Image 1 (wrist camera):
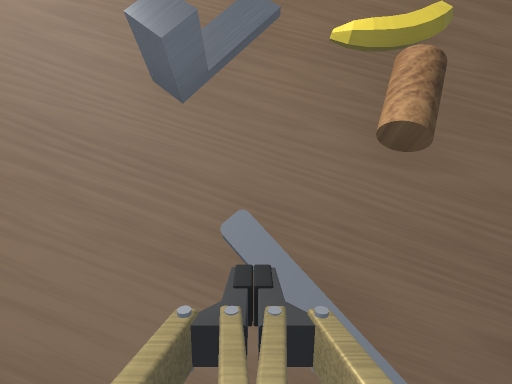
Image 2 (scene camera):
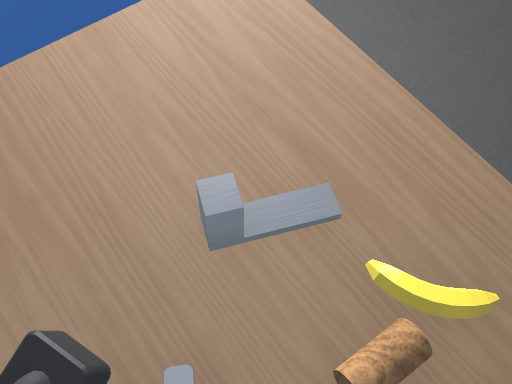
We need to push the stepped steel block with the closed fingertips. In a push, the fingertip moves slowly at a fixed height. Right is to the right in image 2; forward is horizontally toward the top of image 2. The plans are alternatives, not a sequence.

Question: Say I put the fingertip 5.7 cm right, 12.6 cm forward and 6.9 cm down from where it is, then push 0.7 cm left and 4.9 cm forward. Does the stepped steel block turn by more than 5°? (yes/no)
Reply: yes

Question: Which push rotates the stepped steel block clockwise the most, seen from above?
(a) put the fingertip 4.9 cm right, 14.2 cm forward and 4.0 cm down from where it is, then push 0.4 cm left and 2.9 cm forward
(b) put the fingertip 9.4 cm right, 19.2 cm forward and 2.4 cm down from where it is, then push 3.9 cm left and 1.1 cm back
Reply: (a)

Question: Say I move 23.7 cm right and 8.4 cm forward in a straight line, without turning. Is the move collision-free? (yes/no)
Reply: yes

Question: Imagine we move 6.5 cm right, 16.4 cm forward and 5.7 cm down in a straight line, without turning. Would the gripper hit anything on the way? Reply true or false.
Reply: true

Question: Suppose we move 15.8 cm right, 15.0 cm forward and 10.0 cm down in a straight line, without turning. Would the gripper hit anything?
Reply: Yes.
